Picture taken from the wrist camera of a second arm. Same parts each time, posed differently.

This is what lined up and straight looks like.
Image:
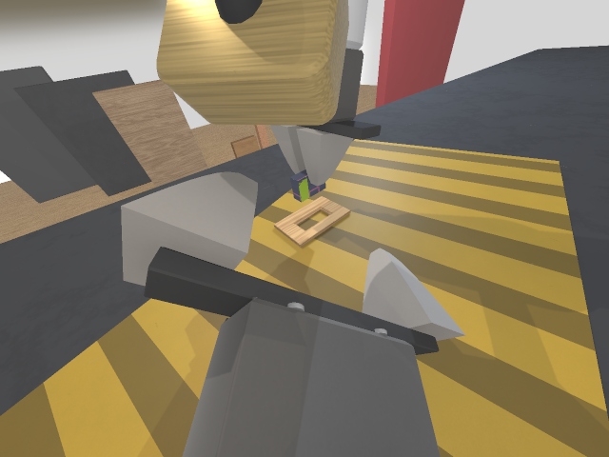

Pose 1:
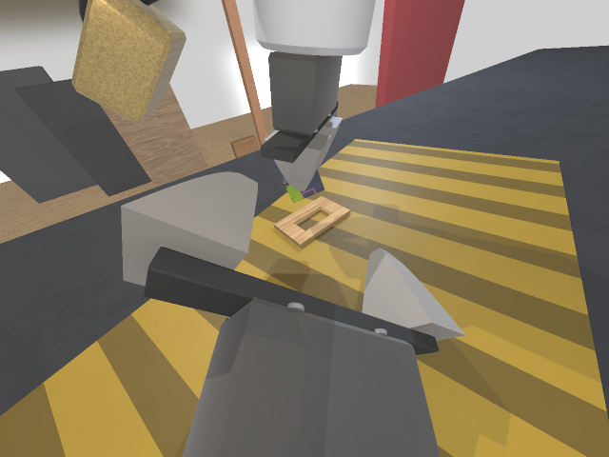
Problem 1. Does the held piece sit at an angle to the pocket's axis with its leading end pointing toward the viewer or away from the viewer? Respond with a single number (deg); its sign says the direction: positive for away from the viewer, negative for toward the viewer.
1.6
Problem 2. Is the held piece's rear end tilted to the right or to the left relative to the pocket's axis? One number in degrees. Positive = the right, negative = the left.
-14.3
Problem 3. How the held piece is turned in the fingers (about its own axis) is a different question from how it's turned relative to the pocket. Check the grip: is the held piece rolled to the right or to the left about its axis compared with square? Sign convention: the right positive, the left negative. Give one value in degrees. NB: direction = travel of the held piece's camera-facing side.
27.4
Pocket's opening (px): [313, 218]
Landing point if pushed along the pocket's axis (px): [311, 220]
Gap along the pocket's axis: 30 mm

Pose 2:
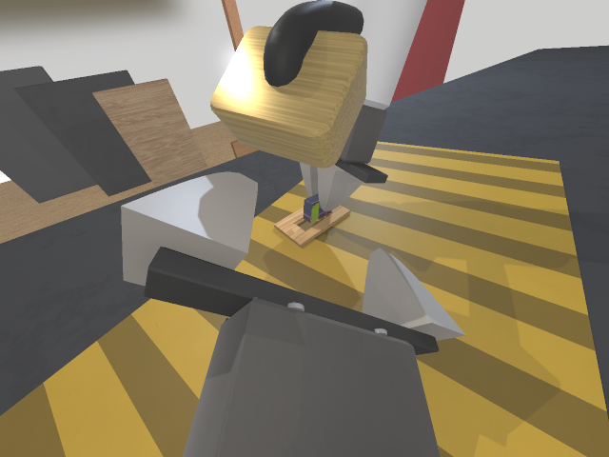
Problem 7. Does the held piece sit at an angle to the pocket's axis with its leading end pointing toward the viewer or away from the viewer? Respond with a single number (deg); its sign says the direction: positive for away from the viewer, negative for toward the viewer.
-4.2
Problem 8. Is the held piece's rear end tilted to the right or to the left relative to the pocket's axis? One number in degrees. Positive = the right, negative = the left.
10.0
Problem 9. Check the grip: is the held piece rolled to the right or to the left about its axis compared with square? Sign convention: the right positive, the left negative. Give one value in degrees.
15.3
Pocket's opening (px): [313, 218]
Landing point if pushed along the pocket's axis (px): [318, 218]
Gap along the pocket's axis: 3 mm

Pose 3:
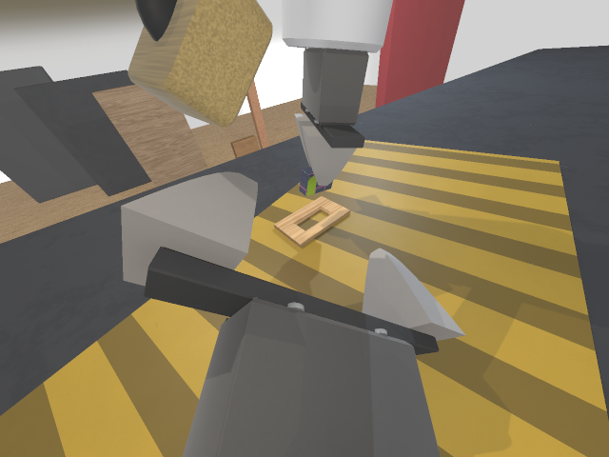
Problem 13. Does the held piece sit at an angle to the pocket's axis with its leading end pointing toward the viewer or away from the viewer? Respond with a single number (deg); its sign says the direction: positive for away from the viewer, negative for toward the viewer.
2.0
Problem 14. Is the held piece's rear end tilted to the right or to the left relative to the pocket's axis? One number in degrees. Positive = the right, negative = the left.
14.0
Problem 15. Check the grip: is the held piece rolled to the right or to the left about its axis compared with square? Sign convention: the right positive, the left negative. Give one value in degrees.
26.8
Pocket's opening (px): [313, 218]
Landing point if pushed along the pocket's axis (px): [318, 215]
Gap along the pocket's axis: 29 mm

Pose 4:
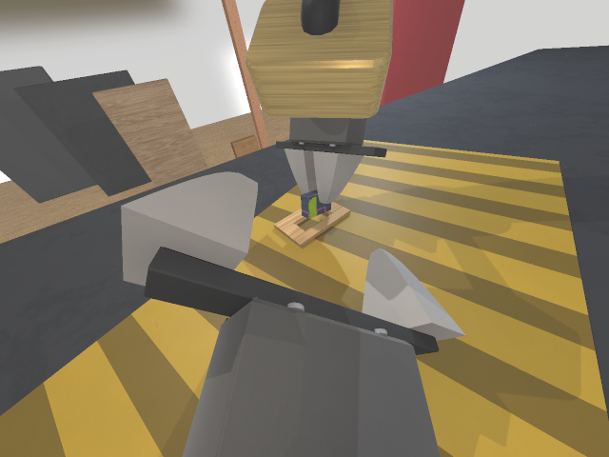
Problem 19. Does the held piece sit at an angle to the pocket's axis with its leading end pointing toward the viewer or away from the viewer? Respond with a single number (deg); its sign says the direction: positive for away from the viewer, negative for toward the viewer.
-13.4
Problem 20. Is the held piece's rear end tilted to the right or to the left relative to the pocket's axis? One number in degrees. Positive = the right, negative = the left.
4.9
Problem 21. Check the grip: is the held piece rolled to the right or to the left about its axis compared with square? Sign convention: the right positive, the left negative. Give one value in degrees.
-3.4
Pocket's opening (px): [313, 218]
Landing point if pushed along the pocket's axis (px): [317, 218]
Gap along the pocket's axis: 7 mm

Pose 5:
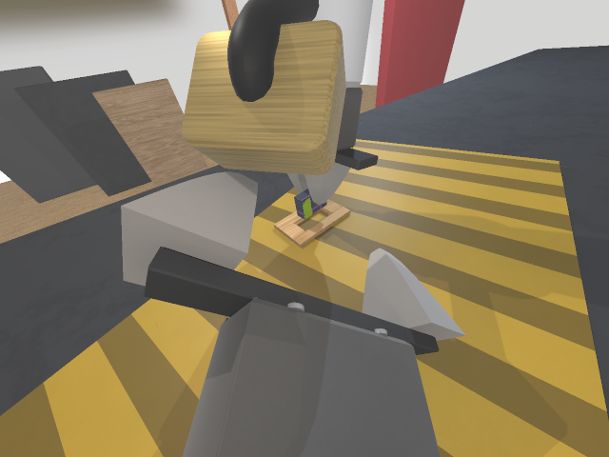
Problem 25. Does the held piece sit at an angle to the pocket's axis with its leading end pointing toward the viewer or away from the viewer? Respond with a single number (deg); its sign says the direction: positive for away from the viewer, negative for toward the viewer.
0.0
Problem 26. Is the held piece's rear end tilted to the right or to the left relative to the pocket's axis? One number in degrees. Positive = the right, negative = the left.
0.0
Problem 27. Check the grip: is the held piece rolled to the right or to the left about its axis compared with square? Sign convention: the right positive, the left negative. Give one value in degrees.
3.7
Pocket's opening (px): [313, 218]
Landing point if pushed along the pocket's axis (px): [313, 219]
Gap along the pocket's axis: 11 mm

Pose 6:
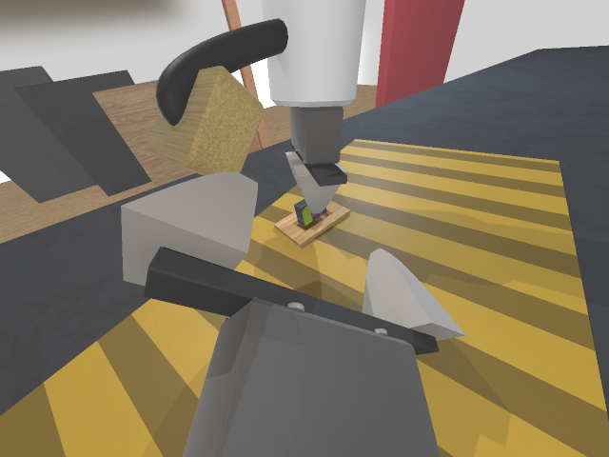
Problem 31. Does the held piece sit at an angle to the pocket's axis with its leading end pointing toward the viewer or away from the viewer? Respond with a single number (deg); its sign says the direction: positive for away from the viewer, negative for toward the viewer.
-4.0
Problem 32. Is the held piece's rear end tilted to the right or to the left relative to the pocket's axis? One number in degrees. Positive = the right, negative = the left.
-3.1
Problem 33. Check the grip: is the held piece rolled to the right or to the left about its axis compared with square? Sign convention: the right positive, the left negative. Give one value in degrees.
27.0
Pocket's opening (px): [313, 218]
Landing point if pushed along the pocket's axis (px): [312, 217]
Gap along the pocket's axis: 1 mm

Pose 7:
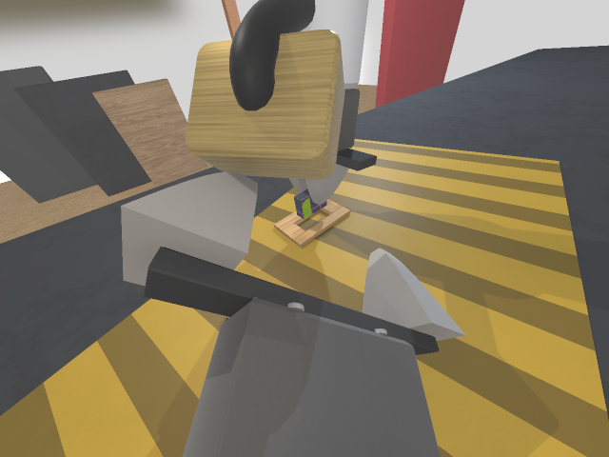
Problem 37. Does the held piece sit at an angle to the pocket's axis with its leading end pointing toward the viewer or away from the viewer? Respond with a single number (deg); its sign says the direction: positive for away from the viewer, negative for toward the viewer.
0.0
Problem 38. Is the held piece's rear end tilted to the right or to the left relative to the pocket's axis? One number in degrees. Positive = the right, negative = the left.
0.0
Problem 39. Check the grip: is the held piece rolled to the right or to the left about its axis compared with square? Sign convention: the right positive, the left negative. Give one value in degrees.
0.0
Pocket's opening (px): [313, 218]
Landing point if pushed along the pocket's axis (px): [313, 218]
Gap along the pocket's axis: 10 mm
